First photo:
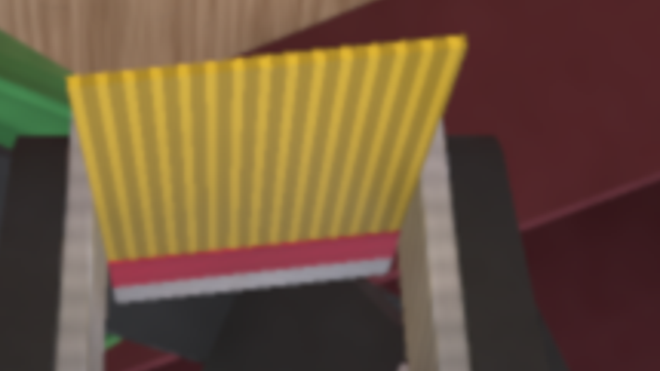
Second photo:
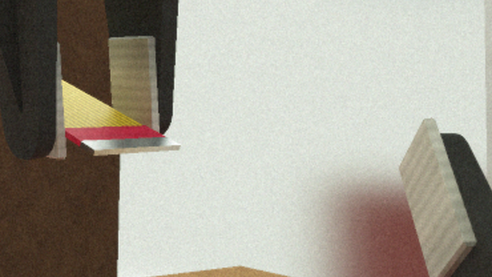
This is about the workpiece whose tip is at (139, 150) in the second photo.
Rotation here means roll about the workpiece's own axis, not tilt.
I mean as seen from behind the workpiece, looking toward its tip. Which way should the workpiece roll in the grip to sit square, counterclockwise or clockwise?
Clockwise
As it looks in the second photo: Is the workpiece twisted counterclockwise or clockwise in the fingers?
Clockwise
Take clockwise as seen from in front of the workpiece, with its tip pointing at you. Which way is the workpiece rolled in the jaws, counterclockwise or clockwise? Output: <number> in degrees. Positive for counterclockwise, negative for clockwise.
-6
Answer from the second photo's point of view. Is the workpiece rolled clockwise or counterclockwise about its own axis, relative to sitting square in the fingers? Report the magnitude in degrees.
Clockwise, 6°
